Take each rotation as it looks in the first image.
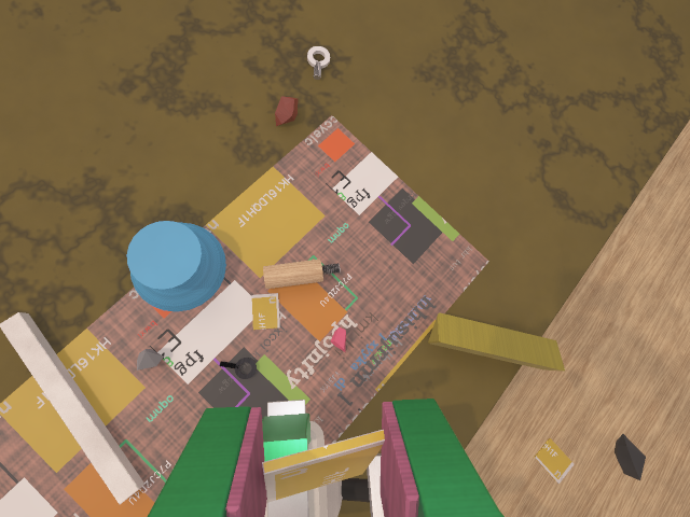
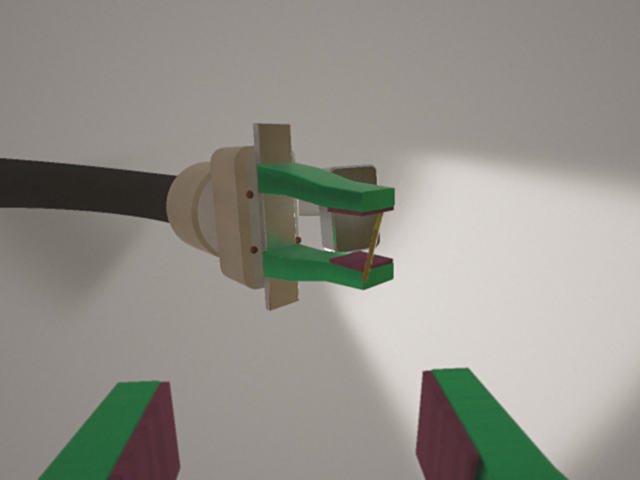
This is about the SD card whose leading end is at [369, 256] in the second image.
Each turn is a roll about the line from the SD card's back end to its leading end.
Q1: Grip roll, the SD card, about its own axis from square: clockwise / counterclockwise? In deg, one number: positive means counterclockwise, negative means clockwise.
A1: 13
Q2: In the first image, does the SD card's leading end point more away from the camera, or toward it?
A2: Away
